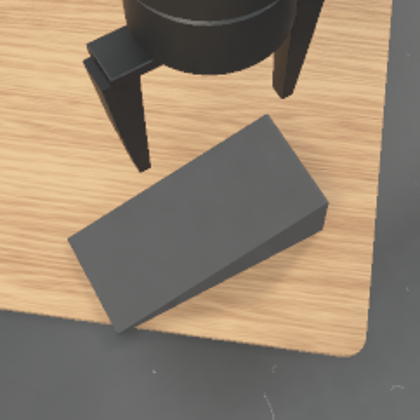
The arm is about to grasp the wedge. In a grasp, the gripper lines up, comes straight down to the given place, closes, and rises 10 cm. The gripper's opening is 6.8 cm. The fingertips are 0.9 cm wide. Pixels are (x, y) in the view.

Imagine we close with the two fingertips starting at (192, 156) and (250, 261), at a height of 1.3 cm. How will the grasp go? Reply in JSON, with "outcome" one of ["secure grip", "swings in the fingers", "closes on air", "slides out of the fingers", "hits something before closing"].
{"outcome": "secure grip"}
